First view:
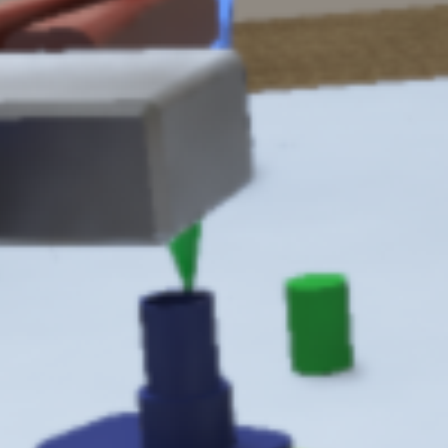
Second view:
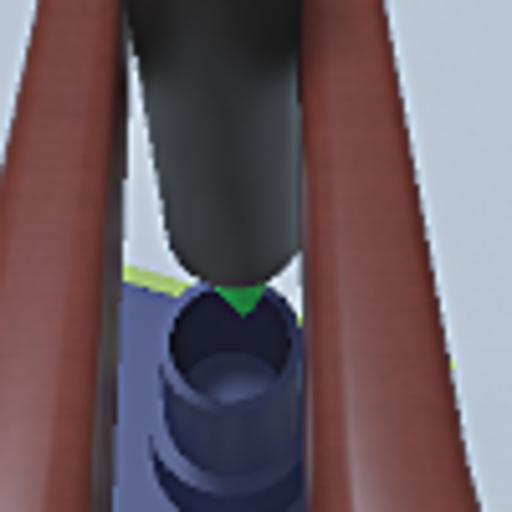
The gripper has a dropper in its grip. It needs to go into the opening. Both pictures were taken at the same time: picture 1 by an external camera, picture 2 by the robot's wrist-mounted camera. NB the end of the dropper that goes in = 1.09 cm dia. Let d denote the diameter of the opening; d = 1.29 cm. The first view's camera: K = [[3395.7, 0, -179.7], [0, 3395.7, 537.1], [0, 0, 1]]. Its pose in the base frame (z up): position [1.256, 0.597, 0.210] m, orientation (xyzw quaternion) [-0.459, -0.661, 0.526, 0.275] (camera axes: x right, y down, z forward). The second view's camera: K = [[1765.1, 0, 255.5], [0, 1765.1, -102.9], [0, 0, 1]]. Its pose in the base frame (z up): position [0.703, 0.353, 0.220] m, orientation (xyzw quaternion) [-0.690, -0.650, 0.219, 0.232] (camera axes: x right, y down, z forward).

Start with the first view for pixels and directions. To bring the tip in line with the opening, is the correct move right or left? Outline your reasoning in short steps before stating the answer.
Tip at [189, 287], opening at [175, 297]
Gap along the axis ≈ 1.2 mm
Pushed straight in, it lands at [189, 293]
Its miss has a component of 14.4 px right
Scale that way ≈ 4.96 px/mm
Offset = 14.4 / 4.96 = 2.9 mm
=> Left
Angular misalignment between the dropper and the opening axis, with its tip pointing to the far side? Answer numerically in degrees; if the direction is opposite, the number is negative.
0
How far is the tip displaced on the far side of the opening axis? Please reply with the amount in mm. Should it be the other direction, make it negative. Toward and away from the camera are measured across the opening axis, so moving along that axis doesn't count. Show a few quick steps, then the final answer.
The first view: tip at [189, 287], opening at [175, 297]
The second view: tip at [244, 304], opening at [230, 342]
Let g be the gap along the axis, d the offset away from the first view's camera, and s the offset to the right in the first view
s ≈ 2.9 mm
In the first view it looks 1.8 mm out along the axis: 0.97 g + 0.24 d = 1.8
In the second view it looks 3.9 mm out along the axis: 0.39 g + 0.85 d + 0.35 s = 3.9
Solving: g = 1.1 mm, d = 2.9 mm
=> 2.9
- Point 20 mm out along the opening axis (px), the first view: [167, 201]
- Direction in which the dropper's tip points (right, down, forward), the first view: [0.16, 0.95, 0.28]
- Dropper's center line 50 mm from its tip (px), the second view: [218, 56]
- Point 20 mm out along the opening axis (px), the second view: [227, 258]
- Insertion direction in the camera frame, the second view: [0.00, 0.61, 0.80]
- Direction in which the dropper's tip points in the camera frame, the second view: [0.04, 0.60, 0.80]
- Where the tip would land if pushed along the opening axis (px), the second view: [244, 308]
